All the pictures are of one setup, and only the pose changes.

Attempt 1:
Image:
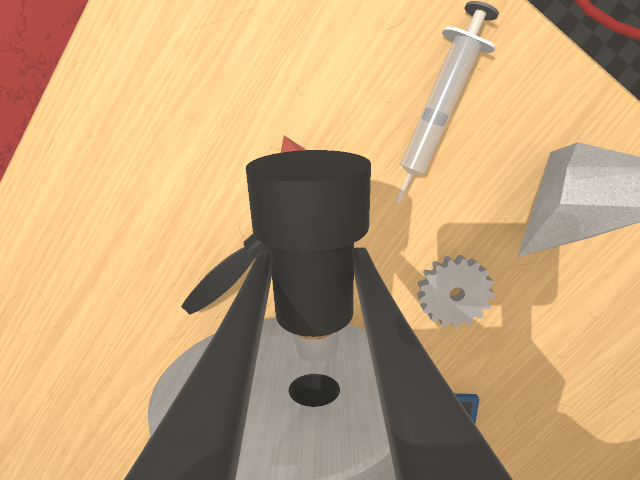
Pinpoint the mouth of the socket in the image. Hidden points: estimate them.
(314, 389)

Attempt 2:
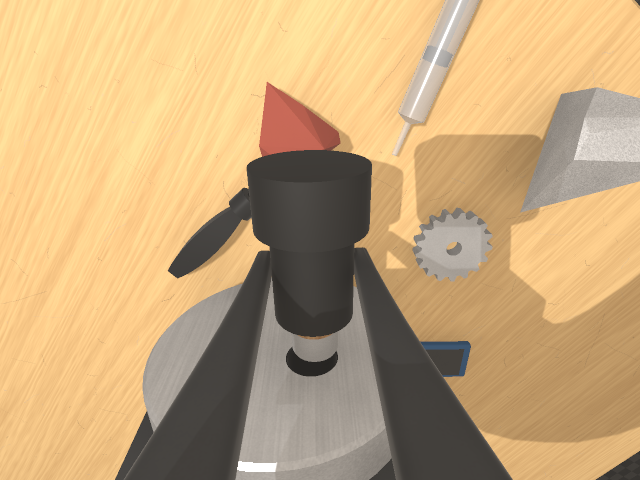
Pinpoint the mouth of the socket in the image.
(311, 357)

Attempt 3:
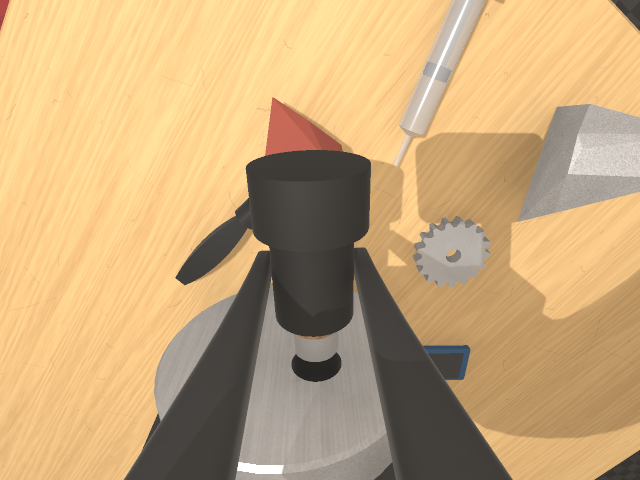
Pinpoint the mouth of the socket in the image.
(316, 362)
